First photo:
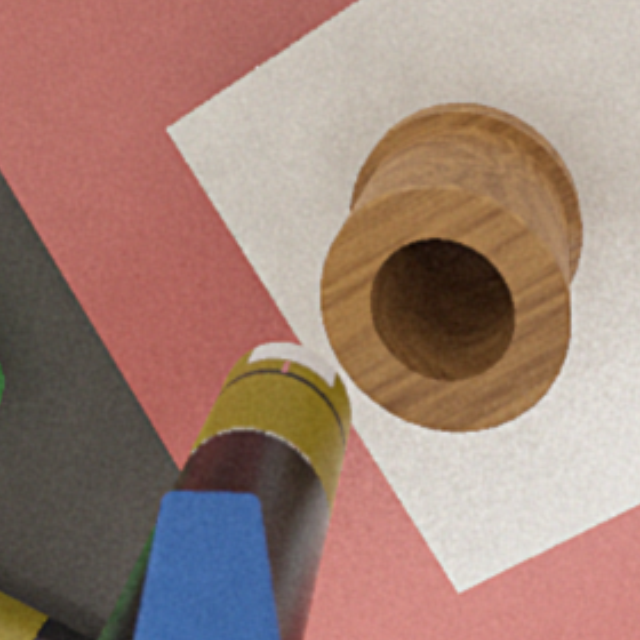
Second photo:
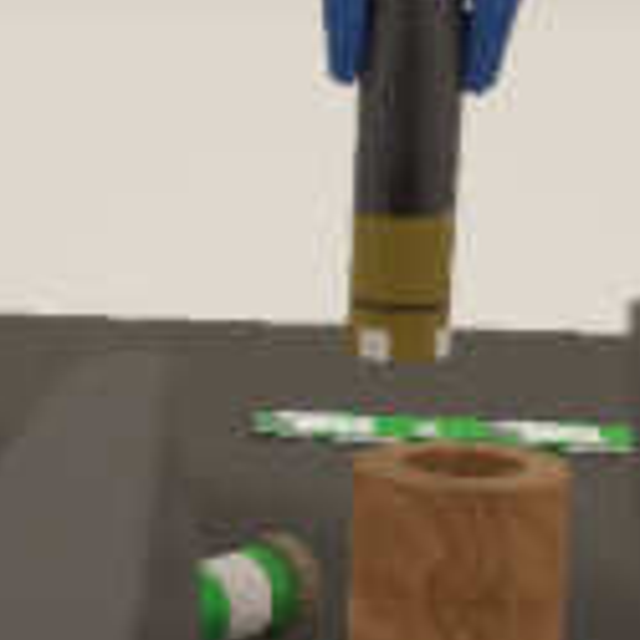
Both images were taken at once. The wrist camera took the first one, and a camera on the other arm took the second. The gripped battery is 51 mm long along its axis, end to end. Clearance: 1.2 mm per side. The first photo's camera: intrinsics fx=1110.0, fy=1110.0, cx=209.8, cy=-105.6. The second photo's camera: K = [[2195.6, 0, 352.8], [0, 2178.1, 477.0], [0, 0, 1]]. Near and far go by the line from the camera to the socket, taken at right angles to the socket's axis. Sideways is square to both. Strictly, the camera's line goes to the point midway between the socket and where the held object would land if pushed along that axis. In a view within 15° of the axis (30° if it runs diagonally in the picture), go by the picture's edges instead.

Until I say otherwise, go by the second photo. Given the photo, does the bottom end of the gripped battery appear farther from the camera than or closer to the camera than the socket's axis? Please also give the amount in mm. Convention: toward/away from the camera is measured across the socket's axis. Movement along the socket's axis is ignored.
Farther, 14.5 mm
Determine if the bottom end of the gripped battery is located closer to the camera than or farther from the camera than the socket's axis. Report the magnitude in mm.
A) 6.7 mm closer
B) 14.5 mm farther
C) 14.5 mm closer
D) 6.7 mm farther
B
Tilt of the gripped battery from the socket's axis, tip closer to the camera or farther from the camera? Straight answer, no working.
Farther
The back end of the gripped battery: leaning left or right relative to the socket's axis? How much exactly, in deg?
Right, 1°
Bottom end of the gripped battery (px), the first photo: (286, 406)
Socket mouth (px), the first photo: (441, 309)
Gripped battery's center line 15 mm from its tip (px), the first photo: (262, 477)
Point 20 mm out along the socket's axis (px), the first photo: (422, 384)
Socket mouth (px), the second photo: (463, 463)
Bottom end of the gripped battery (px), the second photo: (396, 352)
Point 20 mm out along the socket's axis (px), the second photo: (470, 315)
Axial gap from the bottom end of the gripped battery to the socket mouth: 12.1 mm
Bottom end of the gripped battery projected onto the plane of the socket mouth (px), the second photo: (393, 436)
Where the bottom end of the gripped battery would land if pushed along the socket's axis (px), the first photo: (309, 360)
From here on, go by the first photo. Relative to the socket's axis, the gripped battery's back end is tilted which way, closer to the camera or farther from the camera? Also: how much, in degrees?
Closer, 1°
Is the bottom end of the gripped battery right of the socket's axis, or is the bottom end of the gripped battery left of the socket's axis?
Left
